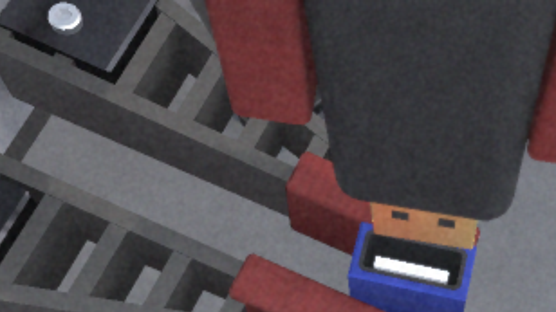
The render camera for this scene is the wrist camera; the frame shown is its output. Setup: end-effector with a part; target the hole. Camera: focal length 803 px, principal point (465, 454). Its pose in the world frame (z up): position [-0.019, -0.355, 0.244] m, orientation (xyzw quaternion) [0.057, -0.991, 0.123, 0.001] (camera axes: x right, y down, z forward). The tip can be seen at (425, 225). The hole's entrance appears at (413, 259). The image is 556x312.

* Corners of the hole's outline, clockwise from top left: (370, 233), (463, 253), (456, 286), (362, 266)
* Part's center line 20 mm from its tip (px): (428, 125)
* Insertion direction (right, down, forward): [-0.09, 0.24, 0.97]

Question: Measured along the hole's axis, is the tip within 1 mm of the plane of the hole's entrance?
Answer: No
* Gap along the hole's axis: 8.3 mm
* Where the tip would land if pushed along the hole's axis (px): (423, 258)

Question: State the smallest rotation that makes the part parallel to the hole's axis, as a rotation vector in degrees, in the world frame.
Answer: [3, -1, 0]

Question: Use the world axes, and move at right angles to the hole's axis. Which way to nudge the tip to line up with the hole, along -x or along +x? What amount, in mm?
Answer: 1.3 mm +x

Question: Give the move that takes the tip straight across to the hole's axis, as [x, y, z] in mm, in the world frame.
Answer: [1.3, 0.4, 0.1]

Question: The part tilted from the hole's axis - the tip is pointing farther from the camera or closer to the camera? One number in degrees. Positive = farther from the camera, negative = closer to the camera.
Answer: 3

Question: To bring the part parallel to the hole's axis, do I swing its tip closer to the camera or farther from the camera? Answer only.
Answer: Closer

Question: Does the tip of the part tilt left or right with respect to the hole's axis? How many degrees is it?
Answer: 1 deg right

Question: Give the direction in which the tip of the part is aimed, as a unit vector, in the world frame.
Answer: [0.05, -0.04, -1.00]

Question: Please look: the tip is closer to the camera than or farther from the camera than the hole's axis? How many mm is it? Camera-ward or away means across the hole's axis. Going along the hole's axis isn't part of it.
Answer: 0.3 mm farther

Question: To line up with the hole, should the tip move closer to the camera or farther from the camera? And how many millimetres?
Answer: 0.3 mm closer

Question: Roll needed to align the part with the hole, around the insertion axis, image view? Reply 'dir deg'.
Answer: cw 2

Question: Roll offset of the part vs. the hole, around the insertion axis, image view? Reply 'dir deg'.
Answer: ccw 2
